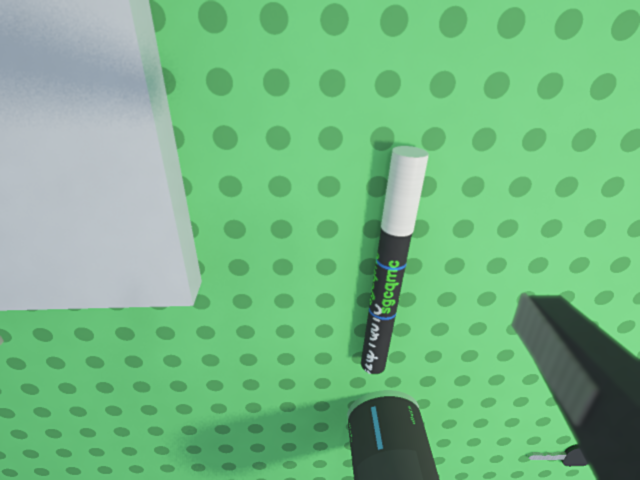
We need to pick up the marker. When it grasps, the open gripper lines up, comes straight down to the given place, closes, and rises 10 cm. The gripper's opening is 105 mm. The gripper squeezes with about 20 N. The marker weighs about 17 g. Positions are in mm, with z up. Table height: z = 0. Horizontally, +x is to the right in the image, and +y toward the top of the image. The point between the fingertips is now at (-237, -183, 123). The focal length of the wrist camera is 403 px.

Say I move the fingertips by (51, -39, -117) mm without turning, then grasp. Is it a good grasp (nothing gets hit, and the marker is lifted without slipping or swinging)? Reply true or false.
true

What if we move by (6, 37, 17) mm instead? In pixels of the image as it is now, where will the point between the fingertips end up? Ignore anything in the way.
(276, 178)
